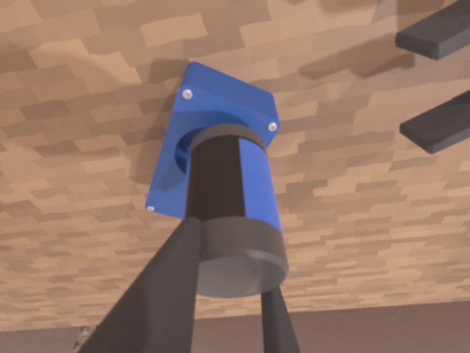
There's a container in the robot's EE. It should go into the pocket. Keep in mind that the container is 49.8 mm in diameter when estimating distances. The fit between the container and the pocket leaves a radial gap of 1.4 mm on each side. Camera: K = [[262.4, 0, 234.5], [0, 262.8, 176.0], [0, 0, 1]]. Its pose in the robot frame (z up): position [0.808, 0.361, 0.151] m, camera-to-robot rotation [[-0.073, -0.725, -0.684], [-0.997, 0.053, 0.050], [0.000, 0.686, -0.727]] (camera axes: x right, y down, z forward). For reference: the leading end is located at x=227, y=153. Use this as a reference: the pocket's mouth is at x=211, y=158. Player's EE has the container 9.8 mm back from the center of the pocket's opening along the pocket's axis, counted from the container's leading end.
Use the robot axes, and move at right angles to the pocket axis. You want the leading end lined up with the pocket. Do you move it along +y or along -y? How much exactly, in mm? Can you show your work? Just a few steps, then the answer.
Move right ≈ -10.3 mm, along [-0.17, -0.99, 0.00]
Move to the far side ≈ 13.5 mm, along [-0.99, 0.17, 0.00]
y: -10.3 × -0.99 + 13.5 × 0.17 = 12.5 mm
Final answer: 12.5 mm +y

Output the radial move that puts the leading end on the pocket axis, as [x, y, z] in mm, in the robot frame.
[-11.6, 12.4, 0.0]

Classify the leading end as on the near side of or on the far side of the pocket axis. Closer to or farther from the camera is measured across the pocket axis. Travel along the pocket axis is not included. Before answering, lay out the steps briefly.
Leading end at x=227, y=153, pocket at x=211, y=158
Gap along the axis ≈ 9.8 mm
Pushed straight in, it lands at x=227, y=144
Its miss has a component of 15.5 px to the near side
Scale that way ≈ 1.14 px/mm
Offset = 15.5 / 1.14 = 13.6 mm
Final answer: near side

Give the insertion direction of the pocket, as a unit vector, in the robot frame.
[0.00, 0.00, -1.00]

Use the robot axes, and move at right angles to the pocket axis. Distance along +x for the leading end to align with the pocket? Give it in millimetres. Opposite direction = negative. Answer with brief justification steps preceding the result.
Move right ≈ -10.3 mm, along [-0.17, -0.99, 0.00]
Move to the far side ≈ 13.5 mm, along [-0.99, 0.17, 0.00]
x: -10.3 × -0.17 + 13.5 × -0.99 = -11.6 mm
Final answer: -11.6

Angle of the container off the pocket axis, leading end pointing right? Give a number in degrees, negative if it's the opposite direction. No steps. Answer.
-3

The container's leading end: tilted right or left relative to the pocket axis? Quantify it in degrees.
3 degrees left

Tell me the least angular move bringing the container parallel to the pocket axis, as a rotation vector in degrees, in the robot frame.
[-3, 4, 0]

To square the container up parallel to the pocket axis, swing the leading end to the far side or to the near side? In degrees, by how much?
4 degrees to the far side

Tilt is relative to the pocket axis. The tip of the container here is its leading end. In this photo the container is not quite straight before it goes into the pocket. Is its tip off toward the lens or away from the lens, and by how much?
Toward the lens, 4°

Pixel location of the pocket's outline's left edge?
x=174, y=155

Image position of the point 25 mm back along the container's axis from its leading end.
x=228, y=182

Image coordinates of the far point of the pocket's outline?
x=210, y=184

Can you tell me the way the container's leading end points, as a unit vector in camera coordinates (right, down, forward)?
[-0.05, -0.73, 0.68]

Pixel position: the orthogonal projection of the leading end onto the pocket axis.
x=210, y=167

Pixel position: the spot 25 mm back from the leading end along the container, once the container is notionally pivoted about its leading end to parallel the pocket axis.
x=226, y=180
